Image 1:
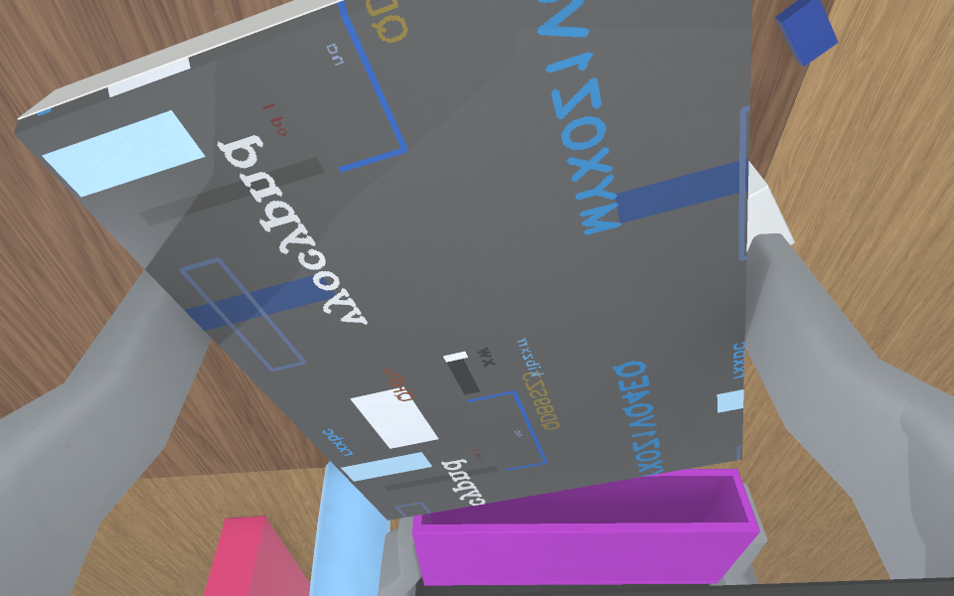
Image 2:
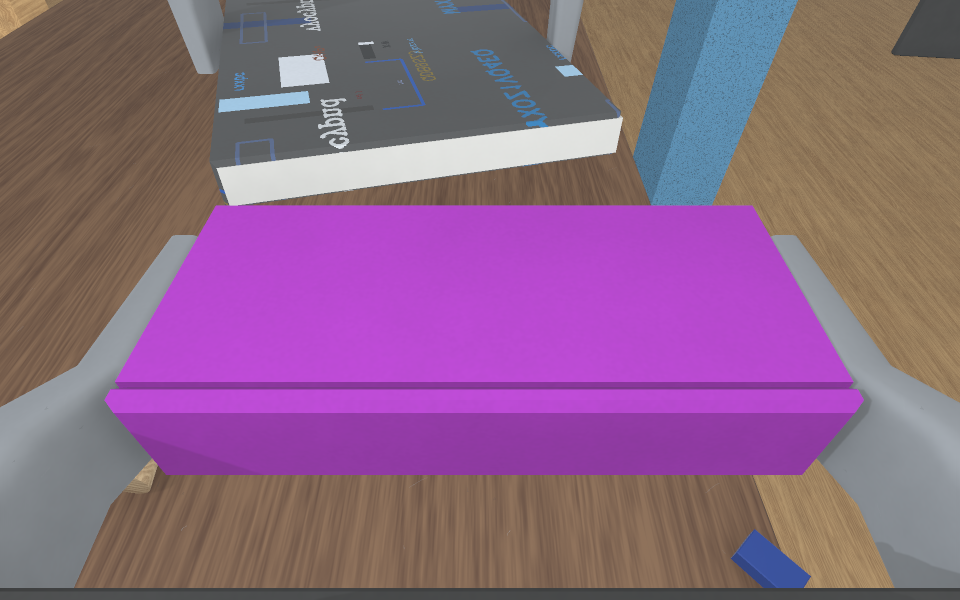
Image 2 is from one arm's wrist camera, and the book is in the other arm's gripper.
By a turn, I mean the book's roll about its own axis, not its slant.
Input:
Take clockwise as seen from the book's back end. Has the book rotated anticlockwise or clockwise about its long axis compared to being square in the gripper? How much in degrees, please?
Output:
0°
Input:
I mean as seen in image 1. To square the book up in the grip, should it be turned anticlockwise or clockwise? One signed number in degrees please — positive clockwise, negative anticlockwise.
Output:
0
